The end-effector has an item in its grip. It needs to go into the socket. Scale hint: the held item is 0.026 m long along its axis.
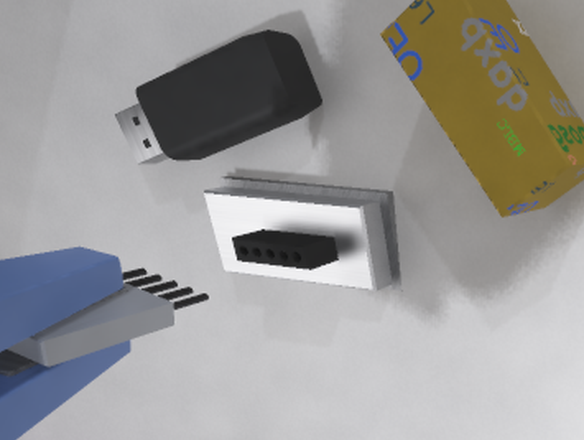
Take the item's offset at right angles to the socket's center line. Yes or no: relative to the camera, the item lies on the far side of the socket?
No
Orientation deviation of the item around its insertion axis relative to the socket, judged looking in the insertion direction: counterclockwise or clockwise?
clockwise
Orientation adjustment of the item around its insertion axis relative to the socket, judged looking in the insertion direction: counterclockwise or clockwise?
counterclockwise
